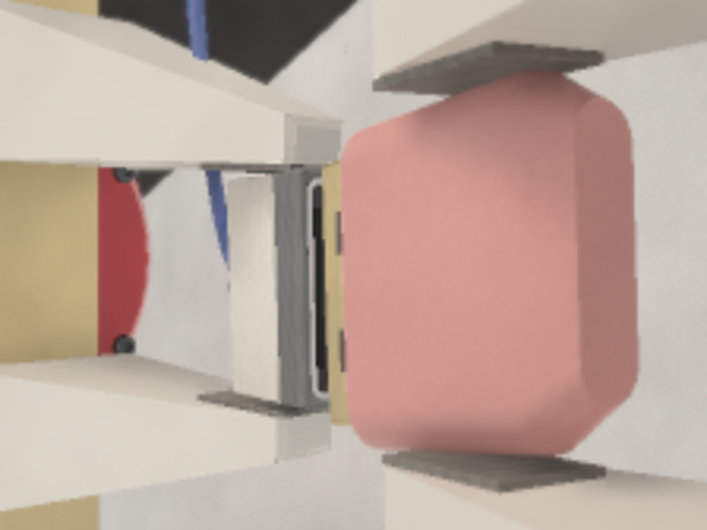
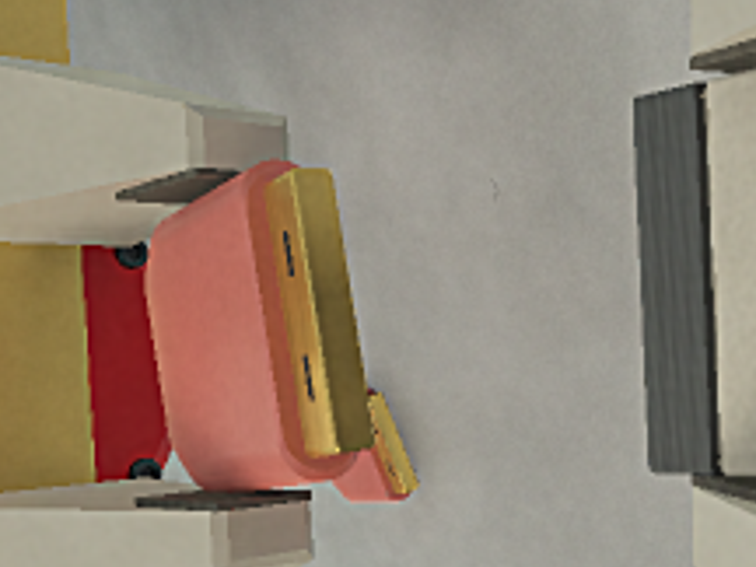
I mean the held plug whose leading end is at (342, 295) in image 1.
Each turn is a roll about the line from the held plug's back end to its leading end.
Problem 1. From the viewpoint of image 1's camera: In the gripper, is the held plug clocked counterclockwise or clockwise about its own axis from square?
clockwise

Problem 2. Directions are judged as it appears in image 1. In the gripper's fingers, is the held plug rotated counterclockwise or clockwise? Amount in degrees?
clockwise, 4°

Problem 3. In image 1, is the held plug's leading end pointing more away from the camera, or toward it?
away

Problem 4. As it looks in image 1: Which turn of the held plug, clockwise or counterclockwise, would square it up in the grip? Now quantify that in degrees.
counterclockwise, 4°
